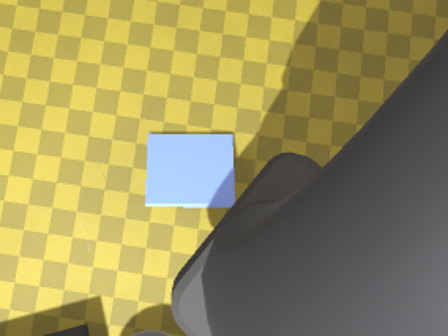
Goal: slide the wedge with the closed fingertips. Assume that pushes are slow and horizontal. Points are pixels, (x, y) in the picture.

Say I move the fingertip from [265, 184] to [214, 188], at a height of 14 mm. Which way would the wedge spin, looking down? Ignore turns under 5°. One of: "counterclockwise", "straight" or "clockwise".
clockwise
